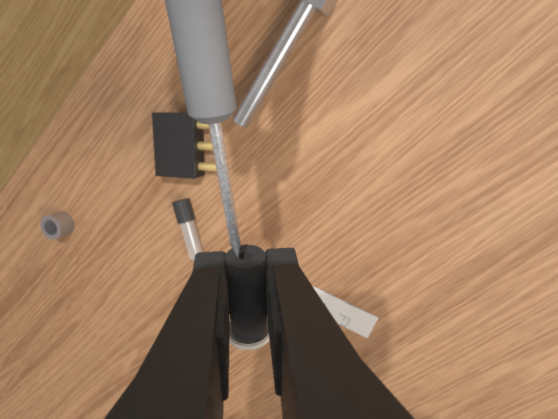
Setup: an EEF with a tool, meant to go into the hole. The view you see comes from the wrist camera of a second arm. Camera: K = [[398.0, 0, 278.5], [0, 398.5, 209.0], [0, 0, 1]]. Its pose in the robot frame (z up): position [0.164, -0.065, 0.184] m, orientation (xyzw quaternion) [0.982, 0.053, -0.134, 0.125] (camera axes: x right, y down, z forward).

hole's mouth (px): [245, 255]
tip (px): [237, 256]
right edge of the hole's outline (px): [252, 255]
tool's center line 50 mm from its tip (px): [202, 54]
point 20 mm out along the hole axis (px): [242, 189]
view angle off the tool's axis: 55°
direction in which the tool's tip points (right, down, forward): [0.09, 0.87, 0.49]
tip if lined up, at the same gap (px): [245, 248]
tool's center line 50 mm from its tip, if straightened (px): [224, 52]
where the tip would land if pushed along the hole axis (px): [238, 264]

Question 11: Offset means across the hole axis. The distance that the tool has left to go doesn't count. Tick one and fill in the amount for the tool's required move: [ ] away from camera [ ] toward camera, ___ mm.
Away from camera, 3.6 mm

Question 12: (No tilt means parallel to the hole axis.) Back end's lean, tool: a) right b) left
b

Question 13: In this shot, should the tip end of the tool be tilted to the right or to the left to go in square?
It should be tilted to the left.

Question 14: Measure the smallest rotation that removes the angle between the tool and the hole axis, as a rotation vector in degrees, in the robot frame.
[-2, 1, -4]

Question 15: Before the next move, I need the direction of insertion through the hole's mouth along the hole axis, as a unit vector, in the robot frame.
[0.00, -0.97, -0.25]

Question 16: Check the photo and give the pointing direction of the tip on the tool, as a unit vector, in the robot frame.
[0.08, -0.96, -0.29]

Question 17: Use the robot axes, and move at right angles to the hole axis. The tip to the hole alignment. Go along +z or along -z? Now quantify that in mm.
-z, 4.0 mm

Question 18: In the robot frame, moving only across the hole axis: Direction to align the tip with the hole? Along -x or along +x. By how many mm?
+x, 0.5 mm
